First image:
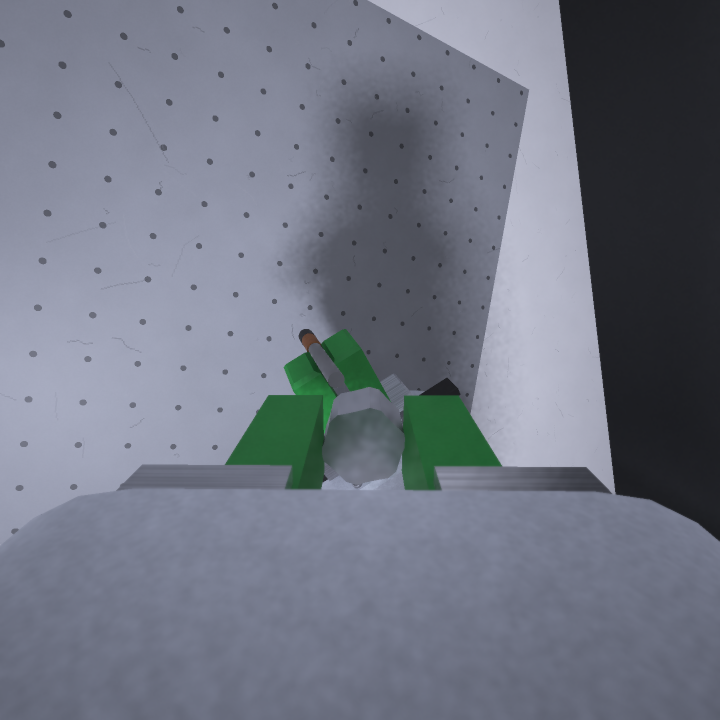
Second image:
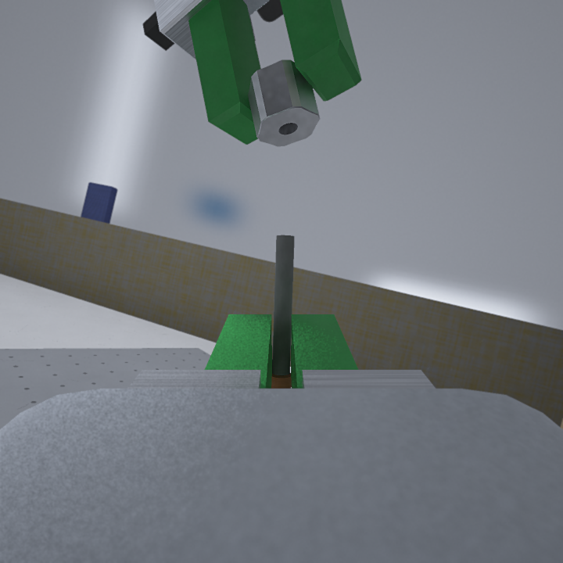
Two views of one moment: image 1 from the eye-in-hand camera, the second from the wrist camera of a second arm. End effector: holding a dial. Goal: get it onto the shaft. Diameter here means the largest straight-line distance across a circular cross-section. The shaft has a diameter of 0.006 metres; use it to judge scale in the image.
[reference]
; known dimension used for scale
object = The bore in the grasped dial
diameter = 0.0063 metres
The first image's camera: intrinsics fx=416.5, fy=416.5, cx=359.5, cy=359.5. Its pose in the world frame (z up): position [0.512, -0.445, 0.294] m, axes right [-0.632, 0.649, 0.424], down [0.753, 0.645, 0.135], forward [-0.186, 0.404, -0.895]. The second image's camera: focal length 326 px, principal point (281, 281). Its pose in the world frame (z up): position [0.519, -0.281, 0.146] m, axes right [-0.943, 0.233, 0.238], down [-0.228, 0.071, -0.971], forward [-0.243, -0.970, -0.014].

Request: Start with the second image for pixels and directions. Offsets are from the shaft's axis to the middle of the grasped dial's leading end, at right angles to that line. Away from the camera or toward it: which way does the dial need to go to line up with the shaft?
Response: away
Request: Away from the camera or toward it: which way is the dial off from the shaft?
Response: toward
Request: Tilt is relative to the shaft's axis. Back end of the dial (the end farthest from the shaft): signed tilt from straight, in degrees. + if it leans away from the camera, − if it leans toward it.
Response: 8.1°
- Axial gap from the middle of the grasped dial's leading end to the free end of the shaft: 34.2 mm
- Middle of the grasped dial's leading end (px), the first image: (363, 421)
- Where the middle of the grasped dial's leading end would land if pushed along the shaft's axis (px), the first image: (337, 382)
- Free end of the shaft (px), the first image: (336, 380)
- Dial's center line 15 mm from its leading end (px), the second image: (278, 86)
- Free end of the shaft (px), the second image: (285, 236)
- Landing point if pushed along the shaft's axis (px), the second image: (284, 235)
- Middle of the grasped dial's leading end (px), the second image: (288, 128)
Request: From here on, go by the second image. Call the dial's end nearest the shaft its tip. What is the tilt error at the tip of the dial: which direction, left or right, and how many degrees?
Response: Right, 13.8°
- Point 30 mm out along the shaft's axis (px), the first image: (358, 412)
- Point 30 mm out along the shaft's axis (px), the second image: (288, 143)
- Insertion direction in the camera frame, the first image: [-0.27, -0.26, 0.93]
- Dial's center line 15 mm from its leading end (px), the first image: (363, 446)
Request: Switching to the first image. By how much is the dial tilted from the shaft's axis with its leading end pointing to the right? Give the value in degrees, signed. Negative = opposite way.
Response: +15.9
